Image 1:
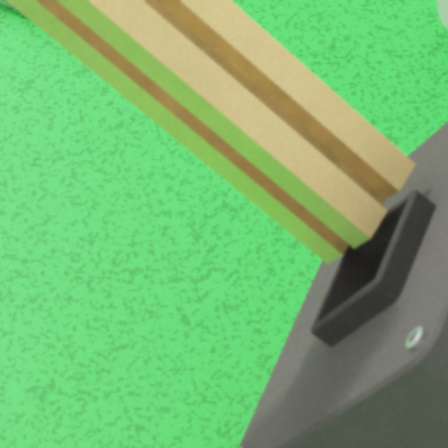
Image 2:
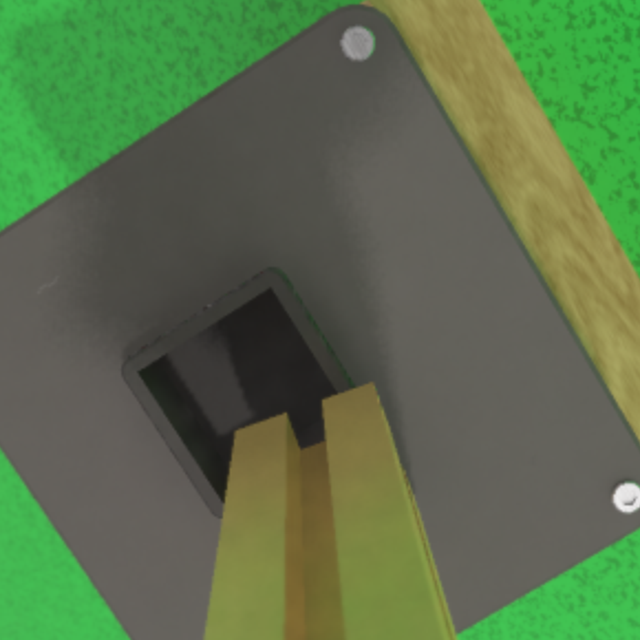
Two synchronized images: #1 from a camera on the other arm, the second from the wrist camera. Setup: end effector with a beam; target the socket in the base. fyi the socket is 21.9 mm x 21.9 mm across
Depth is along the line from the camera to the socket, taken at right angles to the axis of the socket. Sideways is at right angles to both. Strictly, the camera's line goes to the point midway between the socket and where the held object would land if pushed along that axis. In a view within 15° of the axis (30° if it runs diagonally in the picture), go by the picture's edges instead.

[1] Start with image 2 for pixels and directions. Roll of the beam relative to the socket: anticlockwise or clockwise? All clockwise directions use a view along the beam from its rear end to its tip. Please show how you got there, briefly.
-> Across its tip, its midline runs from (261, 496) to (396, 448)
Matched to the socket, that would run from (267, 509) to (390, 435)
So it's rolled about 12° clockwise
=> clockwise
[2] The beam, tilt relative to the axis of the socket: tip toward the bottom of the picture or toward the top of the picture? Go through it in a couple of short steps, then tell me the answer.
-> Tip at (328, 472)
50 mm back along its center line: (340, 594)
If it were straight, that would be at (328, 569)
The difference has a component of 24.6 px toward the bottom of the picture
At about 9.09 px/mm, that's 24.6 / 9.09 = 2.7 mm
Its rear end leans asin(2.7 / 50) = 3° that way, so its tip points toward the top of the picture
=> up
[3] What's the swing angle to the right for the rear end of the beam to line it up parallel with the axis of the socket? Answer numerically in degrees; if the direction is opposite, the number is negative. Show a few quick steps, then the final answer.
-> Tip at (328, 472)
50 mm back along its center line: (340, 594)
If it were straight, that would be at (328, 569)
The difference has a component of 12.1 px to the right
At about 9.45 px/mm, that's 12.1 / 9.45 = 1.3 mm
Its rear end leans asin(1.3 / 50) = 1° that way, so its tip points to the left
=> -1
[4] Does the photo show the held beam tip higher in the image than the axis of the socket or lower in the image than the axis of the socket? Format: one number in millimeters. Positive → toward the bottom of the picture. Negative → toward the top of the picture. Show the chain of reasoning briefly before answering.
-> Tip at (328, 472), socket at (246, 397)
Gap along the axis ≈ 0.8 mm
Pushed straight in, it lands at (328, 471)
Its miss has a component of 74.1 px toward the bottom of the picture
Scale that way ≈ 7.11 px/mm
Offset = 74.1 / 7.11 = 10.4 mm
=> 10.4
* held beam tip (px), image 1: (370, 215)
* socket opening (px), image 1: (361, 261)
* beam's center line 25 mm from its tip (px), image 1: (275, 134)
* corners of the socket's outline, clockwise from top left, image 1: (350, 245), (408, 198), (374, 279), (316, 323)
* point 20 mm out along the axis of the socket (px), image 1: (280, 200)
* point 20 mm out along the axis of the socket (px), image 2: (237, 422)
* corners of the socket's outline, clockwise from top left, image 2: (136, 372), (271, 286), (355, 422), (222, 503)
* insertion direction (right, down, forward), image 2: [0.03, -0.23, 0.97]
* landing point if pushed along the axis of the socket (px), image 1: (373, 217)
